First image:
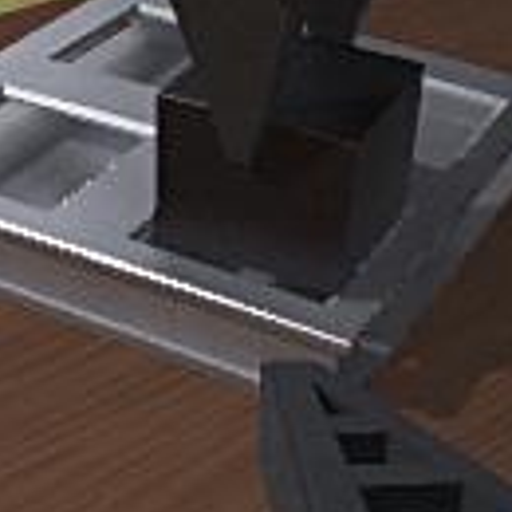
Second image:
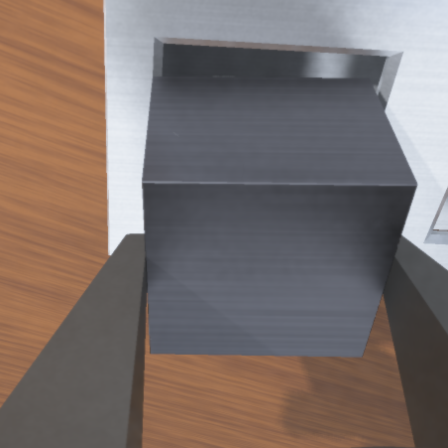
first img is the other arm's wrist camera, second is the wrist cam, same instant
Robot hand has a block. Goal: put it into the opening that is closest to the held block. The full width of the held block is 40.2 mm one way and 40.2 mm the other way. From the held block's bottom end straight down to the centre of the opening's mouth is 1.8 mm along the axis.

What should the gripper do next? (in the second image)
Turn the block 3° clockwise, as seen from its tail end. Move the block 2 mm to the right and 2 mm nearer to the camera. Then push it straight in.
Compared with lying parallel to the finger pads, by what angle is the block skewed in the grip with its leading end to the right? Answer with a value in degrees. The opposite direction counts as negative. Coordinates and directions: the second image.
1
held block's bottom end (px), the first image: (284, 220)
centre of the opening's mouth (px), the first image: (276, 220)
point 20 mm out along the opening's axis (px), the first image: (282, 136)
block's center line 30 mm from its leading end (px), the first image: (294, 91)
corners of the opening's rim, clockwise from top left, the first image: (136, 236), (234, 154), (407, 207), (324, 299)
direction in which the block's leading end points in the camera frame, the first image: [0.00, 0.77, 0.63]
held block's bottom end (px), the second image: (251, 166)
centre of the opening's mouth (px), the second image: (261, 151)
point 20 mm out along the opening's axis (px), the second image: (272, 211)
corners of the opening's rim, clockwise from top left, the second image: (163, 46), (391, 59), (338, 233), (154, 225)
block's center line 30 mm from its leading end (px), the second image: (264, 267)
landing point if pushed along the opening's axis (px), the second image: (251, 161)
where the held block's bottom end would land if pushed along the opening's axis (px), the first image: (284, 228)
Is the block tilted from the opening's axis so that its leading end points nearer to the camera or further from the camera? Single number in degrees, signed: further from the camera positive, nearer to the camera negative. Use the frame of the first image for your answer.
1
